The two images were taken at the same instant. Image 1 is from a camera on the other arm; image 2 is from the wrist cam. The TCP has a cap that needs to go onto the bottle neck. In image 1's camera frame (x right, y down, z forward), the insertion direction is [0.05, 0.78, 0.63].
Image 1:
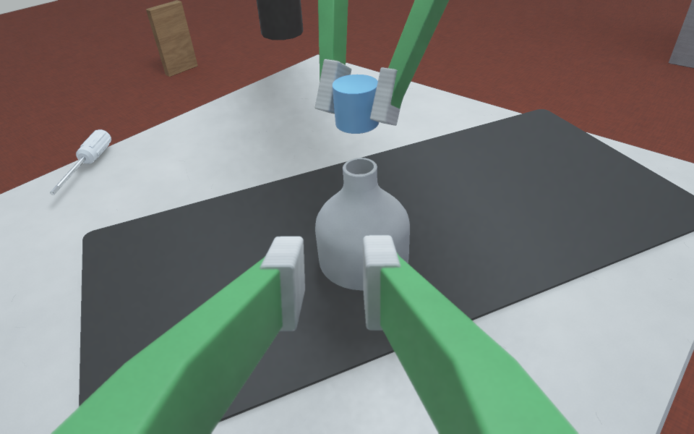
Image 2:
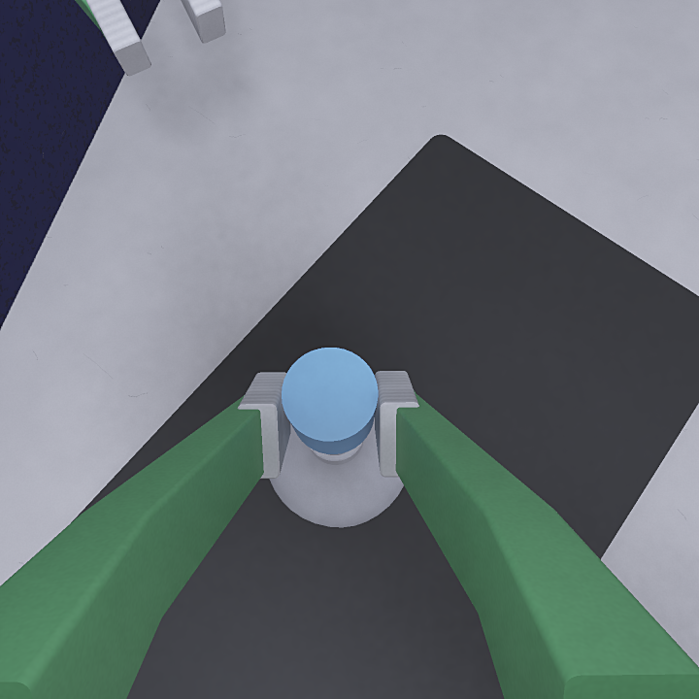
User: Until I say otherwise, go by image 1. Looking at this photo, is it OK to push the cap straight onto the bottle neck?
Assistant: Yes. It's lined up and straight, so push it straight on.
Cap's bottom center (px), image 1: (357, 123)
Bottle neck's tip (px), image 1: (359, 166)
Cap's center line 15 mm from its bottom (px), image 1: (356, 100)
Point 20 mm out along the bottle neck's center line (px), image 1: (358, 140)
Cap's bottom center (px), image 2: (332, 412)
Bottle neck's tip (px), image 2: (334, 430)
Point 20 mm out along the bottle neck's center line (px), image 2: (333, 420)
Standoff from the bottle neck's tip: 32 mm
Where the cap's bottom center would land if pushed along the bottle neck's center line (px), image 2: (335, 430)
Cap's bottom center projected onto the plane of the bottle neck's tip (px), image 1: (359, 166)
